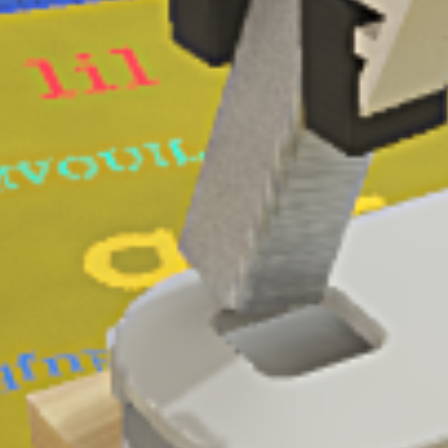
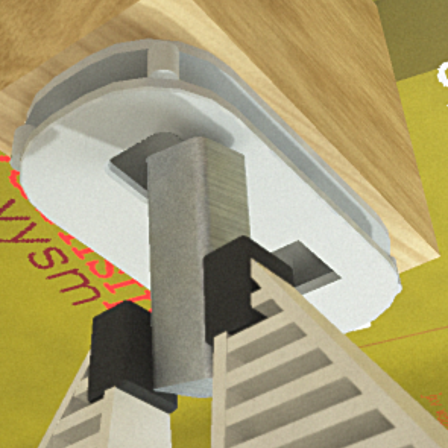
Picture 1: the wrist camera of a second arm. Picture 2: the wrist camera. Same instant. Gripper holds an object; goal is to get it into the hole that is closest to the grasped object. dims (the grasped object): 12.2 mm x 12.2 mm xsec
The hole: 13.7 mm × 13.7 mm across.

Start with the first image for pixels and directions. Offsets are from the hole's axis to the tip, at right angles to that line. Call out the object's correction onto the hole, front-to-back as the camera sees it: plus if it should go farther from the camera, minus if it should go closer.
-6.8 mm
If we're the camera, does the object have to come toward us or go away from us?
toward us
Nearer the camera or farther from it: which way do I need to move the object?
Nearer the camera.
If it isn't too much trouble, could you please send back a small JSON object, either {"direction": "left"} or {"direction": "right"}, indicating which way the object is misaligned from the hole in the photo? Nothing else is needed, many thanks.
{"direction": "left"}
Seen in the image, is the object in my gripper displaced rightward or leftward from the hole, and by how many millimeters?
Leftward, 4.8 mm
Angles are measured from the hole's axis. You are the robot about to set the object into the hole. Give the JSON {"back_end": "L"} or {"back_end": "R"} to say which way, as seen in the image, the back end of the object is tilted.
{"back_end": "R"}
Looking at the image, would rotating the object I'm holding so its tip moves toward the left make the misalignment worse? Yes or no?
Yes
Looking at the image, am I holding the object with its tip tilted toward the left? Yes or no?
Yes
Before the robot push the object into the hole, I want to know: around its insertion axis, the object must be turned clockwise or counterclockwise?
Clockwise
